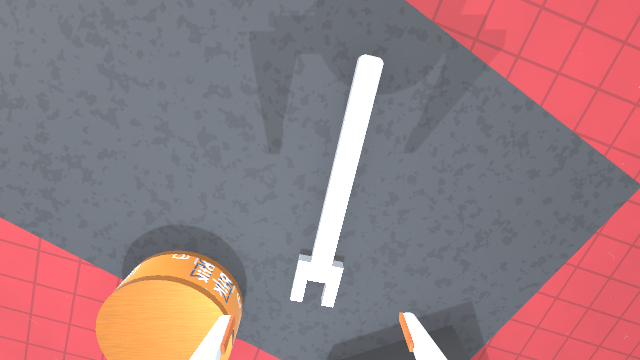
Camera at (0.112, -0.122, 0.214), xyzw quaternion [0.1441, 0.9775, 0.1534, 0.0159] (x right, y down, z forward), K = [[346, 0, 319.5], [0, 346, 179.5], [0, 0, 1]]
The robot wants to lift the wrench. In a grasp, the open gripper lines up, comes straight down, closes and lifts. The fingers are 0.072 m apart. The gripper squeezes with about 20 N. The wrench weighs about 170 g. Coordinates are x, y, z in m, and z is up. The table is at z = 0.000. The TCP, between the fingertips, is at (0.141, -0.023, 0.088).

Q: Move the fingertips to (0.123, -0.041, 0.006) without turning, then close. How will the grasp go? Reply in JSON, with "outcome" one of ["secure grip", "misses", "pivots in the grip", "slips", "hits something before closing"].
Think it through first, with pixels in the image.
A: Open fingertips: (279, 202) and (390, 201)
Their height above the table: 0.006 m
Way in: clear.
The fingers overlap it by 0.003 m from their tips.
Width at the pads: 0.014 m
Once gripped, the pads press on it about 10° from head-on.
Weight: about 170 g
Center of mass: (335, 202), 0.001 m horizontally from the middle of where it's gripped
The pads can hold that.
Answer: {"outcome": "secure grip"}

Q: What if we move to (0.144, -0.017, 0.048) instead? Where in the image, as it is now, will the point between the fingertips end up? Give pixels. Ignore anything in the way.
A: (315, 278)

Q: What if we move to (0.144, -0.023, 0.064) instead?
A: (312, 285)

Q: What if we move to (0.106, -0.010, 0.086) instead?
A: (399, 317)

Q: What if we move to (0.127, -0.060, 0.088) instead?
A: (325, 236)

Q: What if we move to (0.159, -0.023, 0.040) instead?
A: (287, 267)

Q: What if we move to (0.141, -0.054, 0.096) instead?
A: (294, 268)
